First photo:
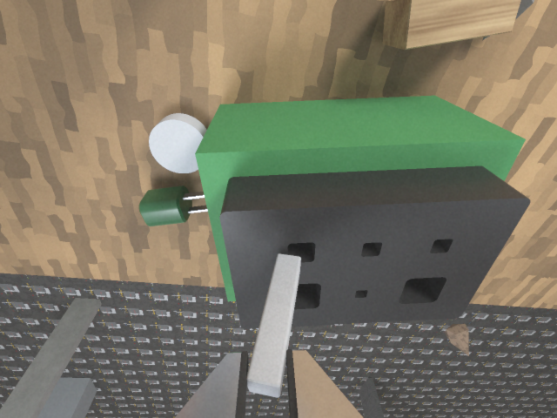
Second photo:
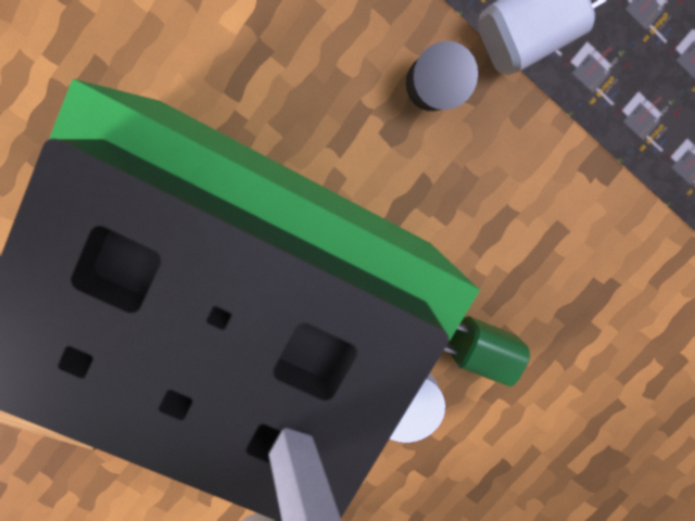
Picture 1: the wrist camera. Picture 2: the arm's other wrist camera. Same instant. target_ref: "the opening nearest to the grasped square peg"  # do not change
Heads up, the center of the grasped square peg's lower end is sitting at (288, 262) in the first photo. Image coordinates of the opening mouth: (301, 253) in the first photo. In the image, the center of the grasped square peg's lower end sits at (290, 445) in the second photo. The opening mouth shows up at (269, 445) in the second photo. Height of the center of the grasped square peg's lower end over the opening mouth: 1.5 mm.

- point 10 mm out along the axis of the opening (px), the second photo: (265, 466)
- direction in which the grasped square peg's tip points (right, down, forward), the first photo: [0.19, -0.63, 0.75]
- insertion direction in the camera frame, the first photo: [-0.04, -0.58, 0.81]
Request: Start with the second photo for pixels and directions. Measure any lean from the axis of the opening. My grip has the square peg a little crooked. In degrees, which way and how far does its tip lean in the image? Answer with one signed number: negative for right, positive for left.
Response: 14°
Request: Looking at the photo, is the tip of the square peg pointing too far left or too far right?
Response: It's pointing too far left.
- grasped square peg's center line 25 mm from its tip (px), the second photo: (307, 507)
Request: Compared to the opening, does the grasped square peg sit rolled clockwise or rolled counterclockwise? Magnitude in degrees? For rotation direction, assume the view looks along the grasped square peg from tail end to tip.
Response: clockwise, 1°
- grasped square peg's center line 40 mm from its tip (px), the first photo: (269, 358)
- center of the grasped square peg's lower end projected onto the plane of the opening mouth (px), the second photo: (291, 442)
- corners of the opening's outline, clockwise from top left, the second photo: (260, 422), (295, 437), (278, 467), (243, 452)
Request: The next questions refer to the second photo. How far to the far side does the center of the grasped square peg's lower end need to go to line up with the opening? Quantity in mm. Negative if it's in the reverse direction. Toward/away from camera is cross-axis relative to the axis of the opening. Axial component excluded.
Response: +1.7
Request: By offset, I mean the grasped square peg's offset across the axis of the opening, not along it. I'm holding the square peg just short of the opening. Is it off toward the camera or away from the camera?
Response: It's off toward the camera.
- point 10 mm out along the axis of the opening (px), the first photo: (304, 270)
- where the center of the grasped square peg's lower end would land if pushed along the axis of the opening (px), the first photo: (288, 259)
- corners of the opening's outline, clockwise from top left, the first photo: (287, 243), (315, 242), (314, 261), (288, 263)
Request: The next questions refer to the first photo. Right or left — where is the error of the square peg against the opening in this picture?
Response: Left
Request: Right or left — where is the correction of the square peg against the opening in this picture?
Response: Right
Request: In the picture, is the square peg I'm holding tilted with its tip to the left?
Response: No
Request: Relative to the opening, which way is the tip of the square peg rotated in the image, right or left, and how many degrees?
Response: Right, 13 degrees
